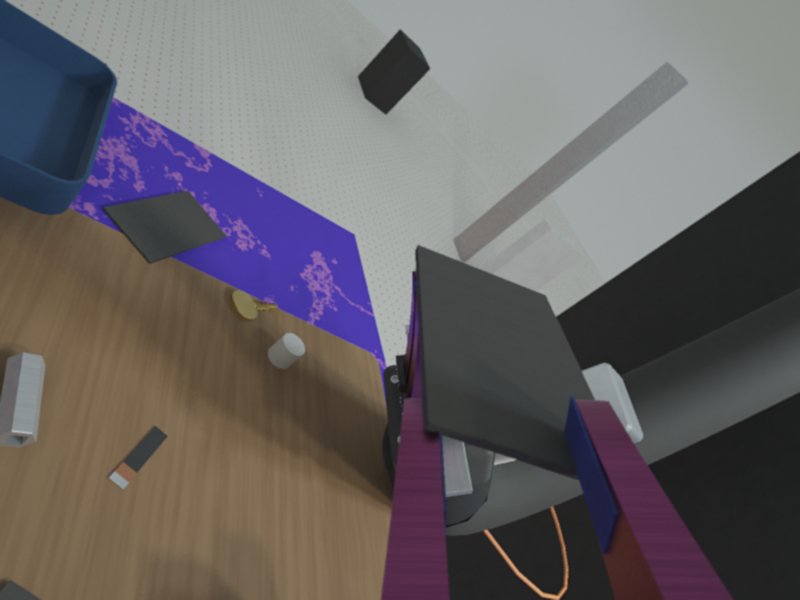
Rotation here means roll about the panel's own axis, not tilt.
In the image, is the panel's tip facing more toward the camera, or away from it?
Away
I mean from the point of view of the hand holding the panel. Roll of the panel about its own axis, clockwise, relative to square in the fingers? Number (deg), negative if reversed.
23
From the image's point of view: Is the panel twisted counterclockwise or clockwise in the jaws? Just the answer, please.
Clockwise
